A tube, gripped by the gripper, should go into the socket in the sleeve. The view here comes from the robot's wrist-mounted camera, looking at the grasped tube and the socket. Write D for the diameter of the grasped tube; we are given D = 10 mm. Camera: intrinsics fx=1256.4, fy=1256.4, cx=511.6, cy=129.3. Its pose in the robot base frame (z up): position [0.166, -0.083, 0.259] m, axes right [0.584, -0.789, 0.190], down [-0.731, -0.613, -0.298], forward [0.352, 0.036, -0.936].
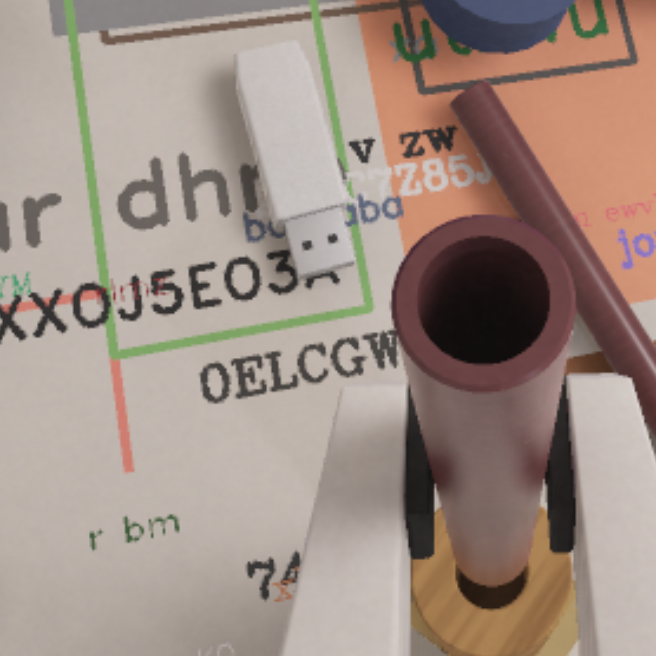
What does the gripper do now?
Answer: It's lined up and straight, so push it straight in.
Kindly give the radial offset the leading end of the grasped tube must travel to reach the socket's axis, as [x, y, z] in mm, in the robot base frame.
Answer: [-0.2, 0.2, 0.0]
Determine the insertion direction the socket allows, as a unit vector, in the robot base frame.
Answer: [0.00, -0.22, -0.98]
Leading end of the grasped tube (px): (491, 544)
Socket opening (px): (491, 570)
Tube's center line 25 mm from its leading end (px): (490, 514)
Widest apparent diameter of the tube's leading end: 82 px
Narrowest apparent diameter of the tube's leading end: 78 px
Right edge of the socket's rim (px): (527, 570)
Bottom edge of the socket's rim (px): (490, 609)
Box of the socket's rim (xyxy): [455, 533, 527, 609]
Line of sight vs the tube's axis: 7°
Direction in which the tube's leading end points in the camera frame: [-0.01, 0.43, 0.90]
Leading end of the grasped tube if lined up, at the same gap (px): (490, 544)
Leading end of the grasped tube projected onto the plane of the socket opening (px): (492, 570)
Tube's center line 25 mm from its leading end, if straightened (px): (490, 515)
